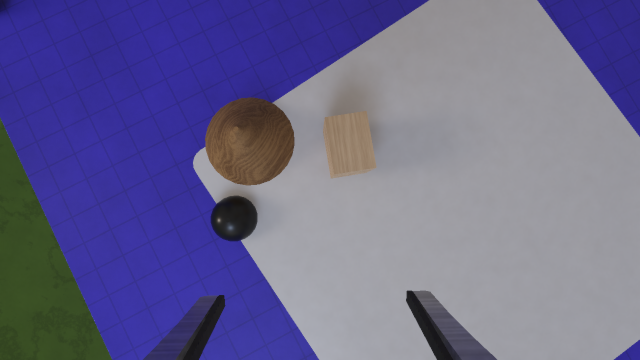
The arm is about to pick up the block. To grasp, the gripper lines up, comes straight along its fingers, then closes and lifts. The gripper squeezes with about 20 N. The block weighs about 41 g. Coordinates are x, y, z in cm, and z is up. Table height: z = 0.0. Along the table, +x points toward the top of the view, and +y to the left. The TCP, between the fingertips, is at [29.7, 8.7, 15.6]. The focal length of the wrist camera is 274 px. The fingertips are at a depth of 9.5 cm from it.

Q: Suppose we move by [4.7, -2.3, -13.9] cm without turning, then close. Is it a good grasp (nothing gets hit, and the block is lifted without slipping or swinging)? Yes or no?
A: No
